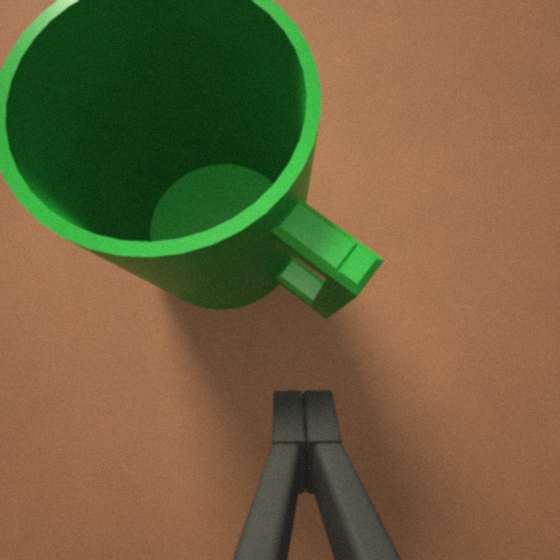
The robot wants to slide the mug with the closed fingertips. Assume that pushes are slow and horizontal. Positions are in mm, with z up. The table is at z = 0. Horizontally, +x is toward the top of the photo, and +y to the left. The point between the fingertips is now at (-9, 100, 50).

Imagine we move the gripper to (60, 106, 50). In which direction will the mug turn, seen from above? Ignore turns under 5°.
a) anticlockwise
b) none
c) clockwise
a

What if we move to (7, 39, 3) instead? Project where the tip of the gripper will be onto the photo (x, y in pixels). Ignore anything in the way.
(427, 363)

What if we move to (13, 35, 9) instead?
(440, 350)

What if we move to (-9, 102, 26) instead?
(295, 406)

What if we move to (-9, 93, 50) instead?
(323, 416)
